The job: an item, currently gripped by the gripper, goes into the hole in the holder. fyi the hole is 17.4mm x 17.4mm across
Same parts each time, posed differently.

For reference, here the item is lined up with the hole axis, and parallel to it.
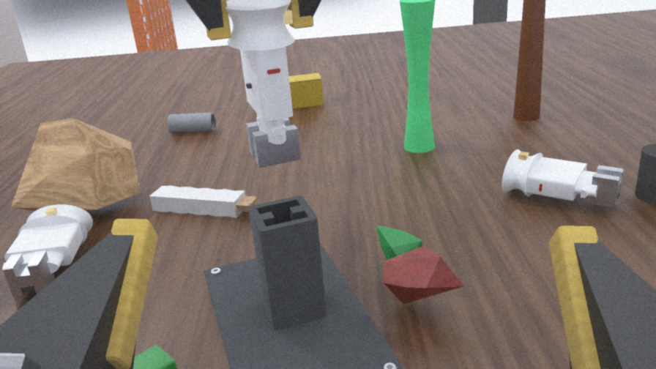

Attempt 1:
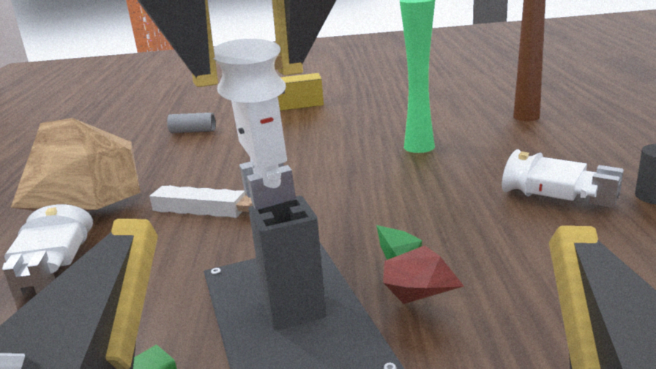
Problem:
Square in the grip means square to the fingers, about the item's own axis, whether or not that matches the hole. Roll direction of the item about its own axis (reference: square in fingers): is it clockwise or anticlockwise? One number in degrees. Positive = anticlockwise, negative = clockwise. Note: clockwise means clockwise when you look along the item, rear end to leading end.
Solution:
0

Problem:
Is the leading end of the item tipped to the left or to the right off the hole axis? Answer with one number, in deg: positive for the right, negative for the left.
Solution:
2

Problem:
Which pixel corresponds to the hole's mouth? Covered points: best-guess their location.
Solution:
(282, 212)

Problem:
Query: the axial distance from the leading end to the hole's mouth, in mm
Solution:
9.9

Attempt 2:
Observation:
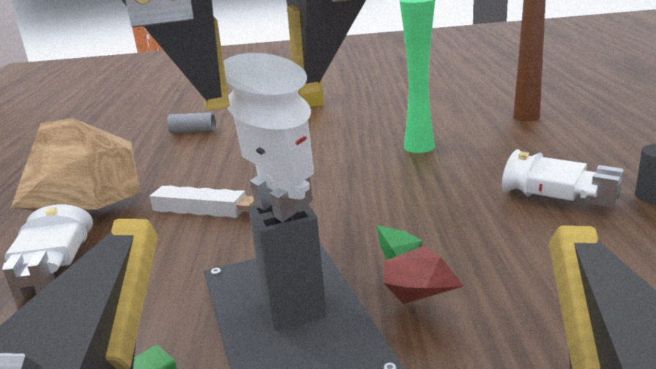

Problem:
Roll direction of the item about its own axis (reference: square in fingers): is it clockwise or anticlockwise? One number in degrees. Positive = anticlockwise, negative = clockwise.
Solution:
27

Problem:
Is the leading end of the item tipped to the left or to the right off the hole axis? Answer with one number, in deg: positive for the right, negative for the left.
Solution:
2

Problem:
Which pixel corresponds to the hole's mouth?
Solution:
(282, 212)

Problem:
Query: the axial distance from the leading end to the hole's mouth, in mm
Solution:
6.0

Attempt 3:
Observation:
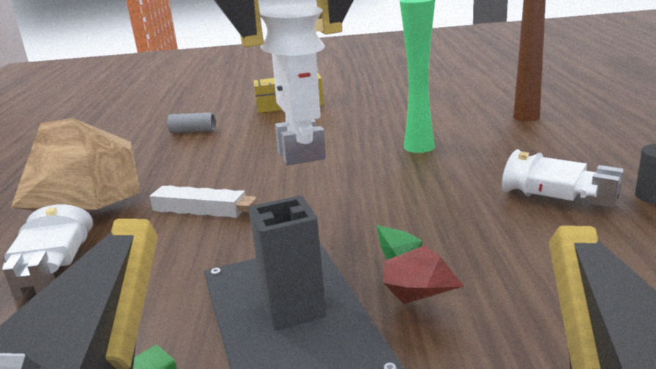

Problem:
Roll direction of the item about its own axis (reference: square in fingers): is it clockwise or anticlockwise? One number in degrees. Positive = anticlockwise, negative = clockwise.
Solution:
0

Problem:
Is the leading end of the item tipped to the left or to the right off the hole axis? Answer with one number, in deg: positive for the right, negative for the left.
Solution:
-1

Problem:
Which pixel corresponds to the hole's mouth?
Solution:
(282, 212)

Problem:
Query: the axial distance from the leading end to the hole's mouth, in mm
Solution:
18.7

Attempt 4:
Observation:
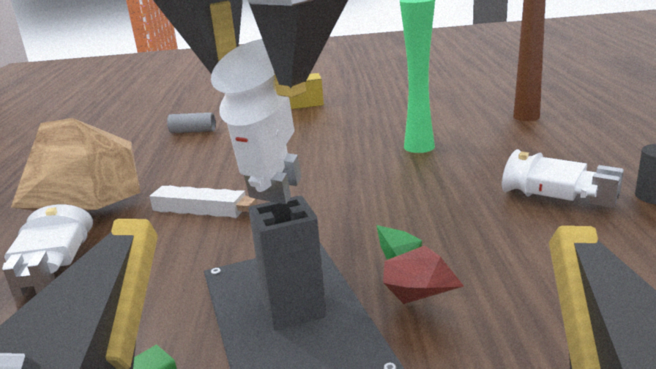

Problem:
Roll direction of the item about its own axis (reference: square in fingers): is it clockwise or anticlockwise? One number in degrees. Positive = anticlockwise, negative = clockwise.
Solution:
17

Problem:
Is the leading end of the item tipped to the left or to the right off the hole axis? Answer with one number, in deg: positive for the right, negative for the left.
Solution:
3

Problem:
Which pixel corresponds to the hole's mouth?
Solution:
(282, 212)

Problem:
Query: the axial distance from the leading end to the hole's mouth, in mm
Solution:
8.4

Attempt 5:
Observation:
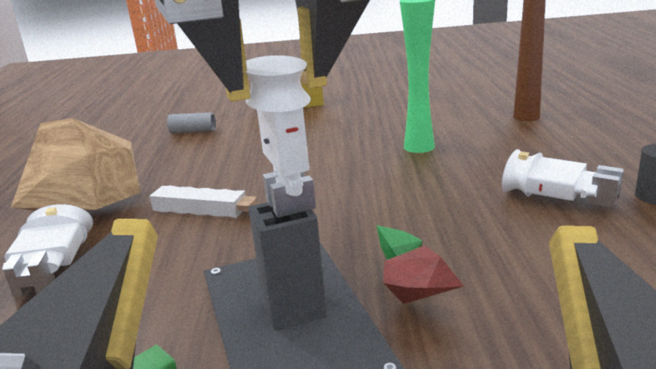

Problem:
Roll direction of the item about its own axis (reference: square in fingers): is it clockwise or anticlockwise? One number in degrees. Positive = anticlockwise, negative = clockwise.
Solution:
0

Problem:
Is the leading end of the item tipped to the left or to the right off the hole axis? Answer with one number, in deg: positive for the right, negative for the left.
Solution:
0

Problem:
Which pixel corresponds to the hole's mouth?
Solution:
(282, 212)

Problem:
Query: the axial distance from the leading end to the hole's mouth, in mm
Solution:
1.3
